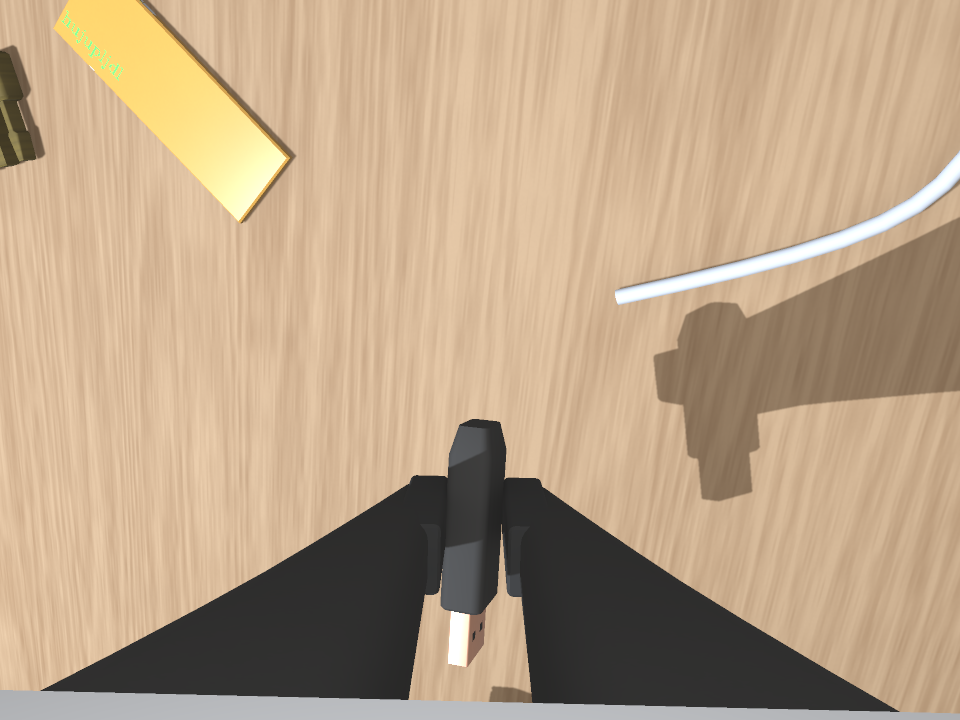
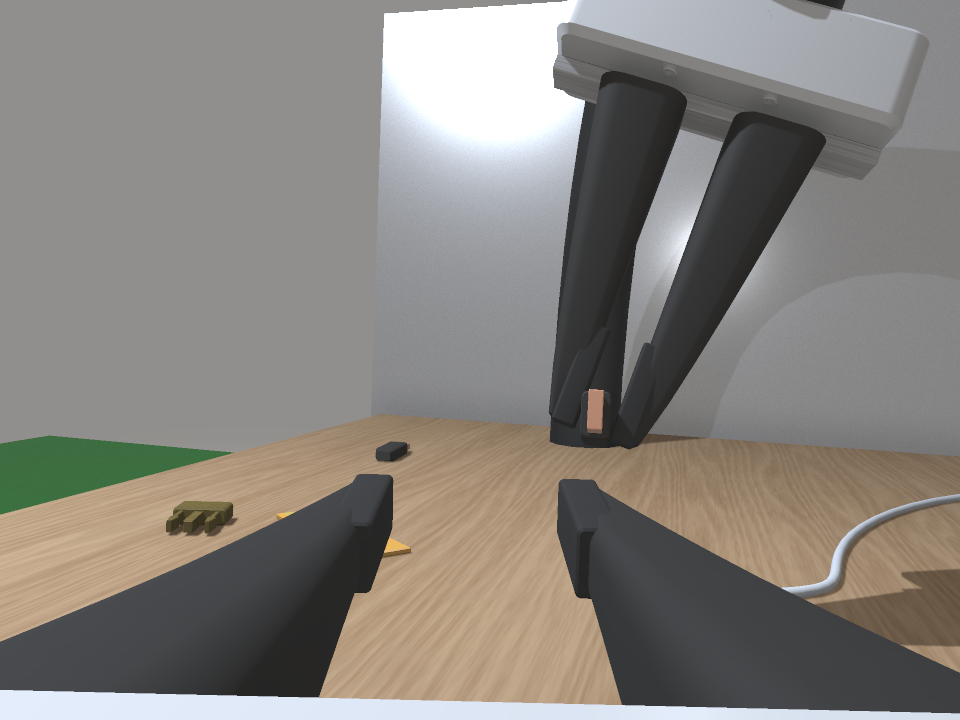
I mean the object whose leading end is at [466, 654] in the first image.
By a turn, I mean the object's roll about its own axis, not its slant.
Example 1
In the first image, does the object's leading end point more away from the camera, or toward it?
away
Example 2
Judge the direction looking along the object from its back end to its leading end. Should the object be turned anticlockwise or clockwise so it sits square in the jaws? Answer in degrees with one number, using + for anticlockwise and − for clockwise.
+17
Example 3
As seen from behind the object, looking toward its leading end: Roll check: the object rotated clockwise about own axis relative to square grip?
yes
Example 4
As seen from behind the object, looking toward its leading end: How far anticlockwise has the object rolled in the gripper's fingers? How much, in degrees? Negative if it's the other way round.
-17
